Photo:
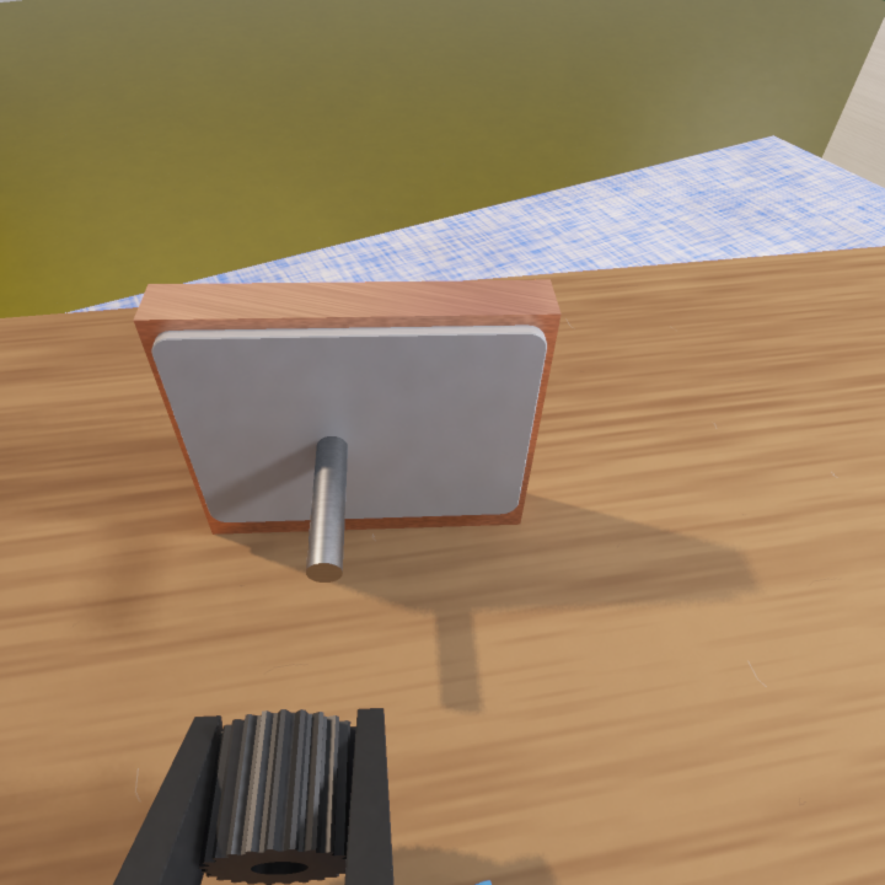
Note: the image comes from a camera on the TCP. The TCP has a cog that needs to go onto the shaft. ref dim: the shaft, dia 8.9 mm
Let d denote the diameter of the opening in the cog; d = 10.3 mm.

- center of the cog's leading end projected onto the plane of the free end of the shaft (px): (304, 577)
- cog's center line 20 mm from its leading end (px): (281, 846)
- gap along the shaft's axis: 38.2 mm
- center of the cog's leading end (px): (291, 736)
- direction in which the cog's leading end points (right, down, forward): [-0.06, -0.73, 0.68]
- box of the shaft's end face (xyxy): [305, 562, 342, 582]
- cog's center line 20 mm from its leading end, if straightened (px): (281, 846)
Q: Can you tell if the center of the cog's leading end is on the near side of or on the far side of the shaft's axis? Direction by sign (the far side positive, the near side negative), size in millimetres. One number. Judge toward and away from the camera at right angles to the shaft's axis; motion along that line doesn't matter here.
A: 2.3
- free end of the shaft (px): (324, 573)
